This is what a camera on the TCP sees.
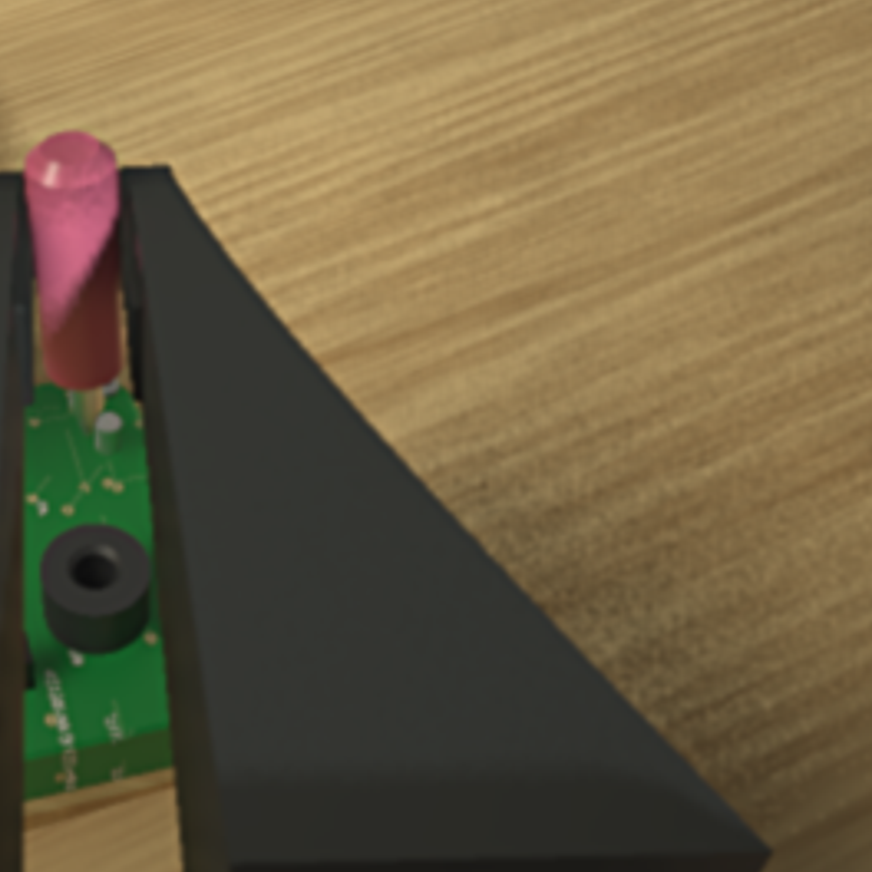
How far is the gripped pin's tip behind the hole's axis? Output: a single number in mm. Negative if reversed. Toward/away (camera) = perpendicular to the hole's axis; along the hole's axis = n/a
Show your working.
Tip at (88, 435), hole at (94, 567)
Gap along the axis ≈ 30.9 mm
Pushed straight in, it lands at (94, 570)
Its miss has a component of 2.8 px toward the viewer
Scale that way ≈ 5.11 px/mm
Offset = 2.8 / 5.11 = 0.5 mm
Answer: -0.5
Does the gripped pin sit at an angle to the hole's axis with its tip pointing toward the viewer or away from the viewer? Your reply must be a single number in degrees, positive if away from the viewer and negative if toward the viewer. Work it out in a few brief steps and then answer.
Tip at (88, 435)
50 mm back along its center line: (70, 160)
If it were straight, that would be at (77, 149)
The difference has a component of 10.3 px toward the viewer
At about 4.37 px/mm, that's 10.3 / 4.37 = 2.4 mm
Its tail end leans asin(2.4 / 50) = 3° that way, so its tip points away from the viewer
Answer: 3
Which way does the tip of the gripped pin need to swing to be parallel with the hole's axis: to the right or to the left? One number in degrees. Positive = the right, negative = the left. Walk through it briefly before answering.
Tip at (88, 435)
50 mm back along its center line: (70, 160)
If it were straight, that would be at (77, 149)
The difference has a component of 7.7 px to the left
At about 8.14 px/mm, that's 7.7 / 8.14 = 0.9 mm
Its tail end leans asin(0.9 / 50) = 1° that way, so its tip points to the right
Answer: -1
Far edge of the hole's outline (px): (94, 549)
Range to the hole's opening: 20.0 cm
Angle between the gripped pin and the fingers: 87 degrees
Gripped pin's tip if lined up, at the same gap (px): (89, 433)
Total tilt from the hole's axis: 3 degrees
